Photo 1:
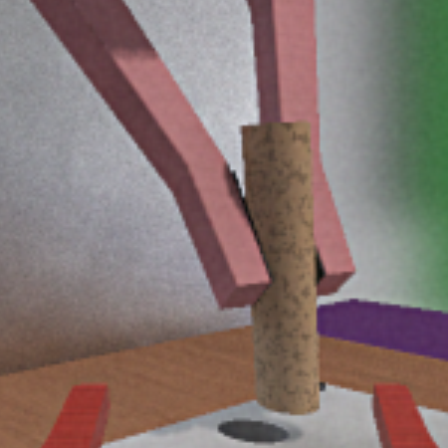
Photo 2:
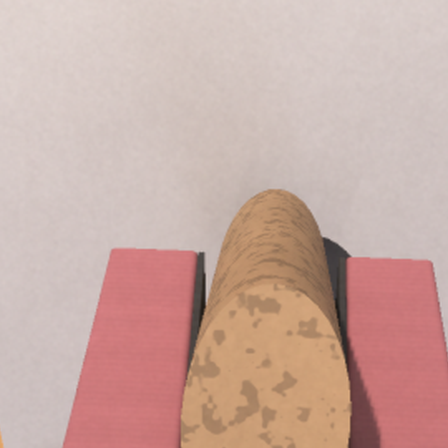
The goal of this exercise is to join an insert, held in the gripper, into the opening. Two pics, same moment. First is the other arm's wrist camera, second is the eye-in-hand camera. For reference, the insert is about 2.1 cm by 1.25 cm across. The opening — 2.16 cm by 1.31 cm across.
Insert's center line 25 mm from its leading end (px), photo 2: (269, 324)
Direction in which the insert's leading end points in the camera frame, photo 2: [0.00, -0.19, 0.98]

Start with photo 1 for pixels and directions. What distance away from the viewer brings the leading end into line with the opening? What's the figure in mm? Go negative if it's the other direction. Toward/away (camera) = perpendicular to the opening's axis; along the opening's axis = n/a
3
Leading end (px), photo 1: (287, 402)
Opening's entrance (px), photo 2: (322, 323)
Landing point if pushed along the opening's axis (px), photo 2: (271, 269)

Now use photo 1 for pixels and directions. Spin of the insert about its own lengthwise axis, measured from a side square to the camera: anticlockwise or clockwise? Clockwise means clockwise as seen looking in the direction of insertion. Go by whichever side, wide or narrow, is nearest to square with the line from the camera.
Anticlockwise
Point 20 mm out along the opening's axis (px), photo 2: (327, 361)
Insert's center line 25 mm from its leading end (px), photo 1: (282, 296)

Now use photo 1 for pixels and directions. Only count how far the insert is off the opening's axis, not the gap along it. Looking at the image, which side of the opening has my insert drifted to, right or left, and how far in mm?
Right, 9 mm
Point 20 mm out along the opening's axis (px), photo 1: (247, 349)

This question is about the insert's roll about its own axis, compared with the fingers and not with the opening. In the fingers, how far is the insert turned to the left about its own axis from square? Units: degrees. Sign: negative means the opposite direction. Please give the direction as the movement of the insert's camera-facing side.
2

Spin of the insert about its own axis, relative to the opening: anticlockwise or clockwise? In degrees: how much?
14 degrees clockwise
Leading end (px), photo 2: (271, 280)
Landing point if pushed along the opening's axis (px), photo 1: (288, 432)
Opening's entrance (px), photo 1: (252, 431)
